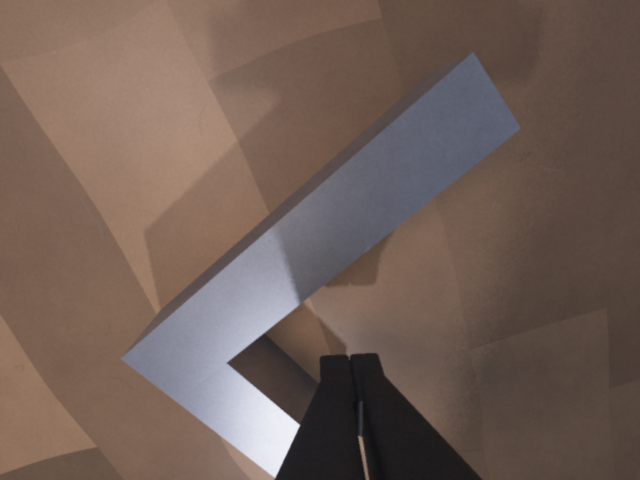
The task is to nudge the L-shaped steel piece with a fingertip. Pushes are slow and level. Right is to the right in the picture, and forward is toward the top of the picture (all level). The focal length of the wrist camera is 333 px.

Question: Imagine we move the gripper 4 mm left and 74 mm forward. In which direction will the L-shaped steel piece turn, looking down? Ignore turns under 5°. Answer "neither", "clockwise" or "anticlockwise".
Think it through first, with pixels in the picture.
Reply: The push goes from (349, 370) to (343, 140).
In the picture, it goes mostly up.
The center of mass is at (291, 296). Projected to the push's height, it's at (289, 311).
The push's line passes right of the center of mass.
Pushing up, right of the center of mass, turns it counterclockwise.
Answer: anticlockwise
